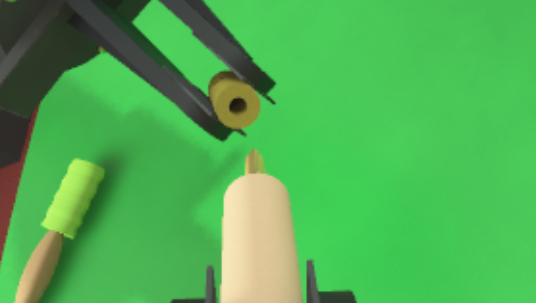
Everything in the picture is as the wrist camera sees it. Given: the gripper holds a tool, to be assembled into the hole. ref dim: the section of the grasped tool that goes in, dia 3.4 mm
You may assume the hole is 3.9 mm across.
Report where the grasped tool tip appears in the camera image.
(253, 149)
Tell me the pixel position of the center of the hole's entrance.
(238, 106)
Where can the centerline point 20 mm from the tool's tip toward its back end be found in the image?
(256, 205)
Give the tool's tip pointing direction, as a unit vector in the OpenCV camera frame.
[0.01, -0.53, 0.85]
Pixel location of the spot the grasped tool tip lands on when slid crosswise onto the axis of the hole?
(252, 129)
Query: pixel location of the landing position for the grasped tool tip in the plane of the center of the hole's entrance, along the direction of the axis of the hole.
(239, 123)
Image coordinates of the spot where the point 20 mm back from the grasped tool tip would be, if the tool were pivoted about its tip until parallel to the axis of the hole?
(271, 181)
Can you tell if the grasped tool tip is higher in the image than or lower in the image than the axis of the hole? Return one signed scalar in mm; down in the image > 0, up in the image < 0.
3.7
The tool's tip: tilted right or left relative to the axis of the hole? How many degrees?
6.0 degrees right
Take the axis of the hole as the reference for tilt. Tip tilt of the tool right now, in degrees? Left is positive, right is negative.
-6.0°
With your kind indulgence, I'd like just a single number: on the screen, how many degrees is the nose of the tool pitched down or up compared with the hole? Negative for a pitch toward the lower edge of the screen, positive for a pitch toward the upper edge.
+11.6°
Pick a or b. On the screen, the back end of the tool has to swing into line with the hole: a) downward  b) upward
b
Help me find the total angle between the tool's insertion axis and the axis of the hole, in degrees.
13.1
